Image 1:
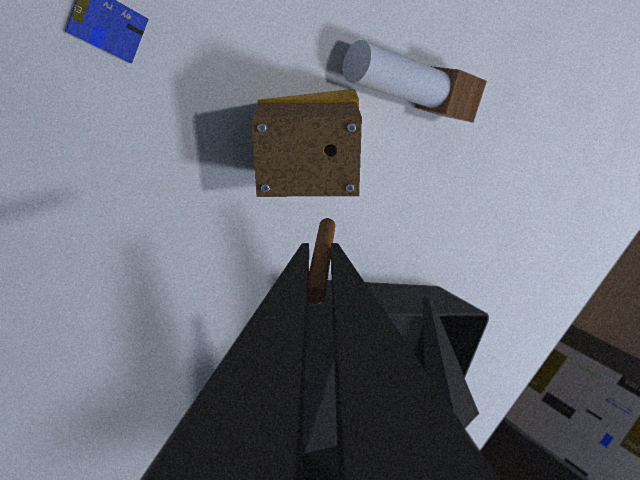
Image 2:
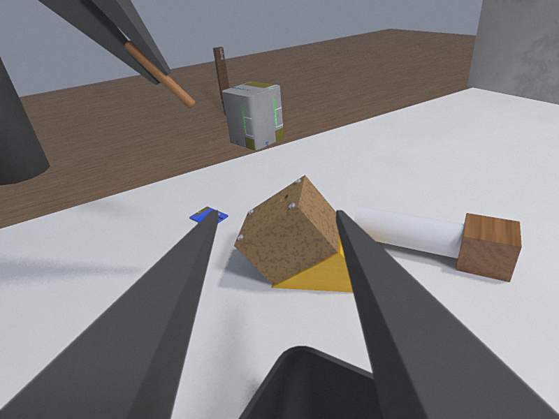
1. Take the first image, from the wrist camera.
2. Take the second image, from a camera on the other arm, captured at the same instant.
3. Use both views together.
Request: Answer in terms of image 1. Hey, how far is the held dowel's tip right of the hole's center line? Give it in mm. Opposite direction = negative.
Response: -3
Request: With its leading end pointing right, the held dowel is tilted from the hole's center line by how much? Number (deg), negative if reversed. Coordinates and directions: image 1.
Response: 5
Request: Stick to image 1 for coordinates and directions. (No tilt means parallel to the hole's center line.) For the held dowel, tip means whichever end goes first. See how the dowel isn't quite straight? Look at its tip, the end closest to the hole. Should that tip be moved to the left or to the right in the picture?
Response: Left
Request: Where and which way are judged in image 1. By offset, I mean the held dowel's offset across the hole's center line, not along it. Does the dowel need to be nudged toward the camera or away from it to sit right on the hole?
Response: Toward it
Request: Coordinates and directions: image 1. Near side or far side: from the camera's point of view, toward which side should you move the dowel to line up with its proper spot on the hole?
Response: Near side
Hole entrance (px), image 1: (330, 150)
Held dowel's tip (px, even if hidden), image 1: (327, 224)
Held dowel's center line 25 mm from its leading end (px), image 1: (322, 254)
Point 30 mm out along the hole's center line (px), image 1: (331, 166)
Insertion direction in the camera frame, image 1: [0.00, -0.43, 0.90]
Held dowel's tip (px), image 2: (192, 105)
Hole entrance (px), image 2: (284, 198)
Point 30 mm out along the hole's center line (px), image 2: (257, 167)
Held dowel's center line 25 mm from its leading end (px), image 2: (161, 76)
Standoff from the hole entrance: 89 mm
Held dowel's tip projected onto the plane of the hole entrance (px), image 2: (280, 203)
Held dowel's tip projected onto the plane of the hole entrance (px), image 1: (325, 159)
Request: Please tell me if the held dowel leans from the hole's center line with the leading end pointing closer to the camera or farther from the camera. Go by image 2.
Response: Closer
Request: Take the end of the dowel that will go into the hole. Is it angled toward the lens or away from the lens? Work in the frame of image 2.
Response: Toward the lens
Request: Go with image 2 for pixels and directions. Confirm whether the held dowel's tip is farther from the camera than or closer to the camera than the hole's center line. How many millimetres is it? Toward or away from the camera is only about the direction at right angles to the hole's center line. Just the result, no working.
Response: 3 mm closer
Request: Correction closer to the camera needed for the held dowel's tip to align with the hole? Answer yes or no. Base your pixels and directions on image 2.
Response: No
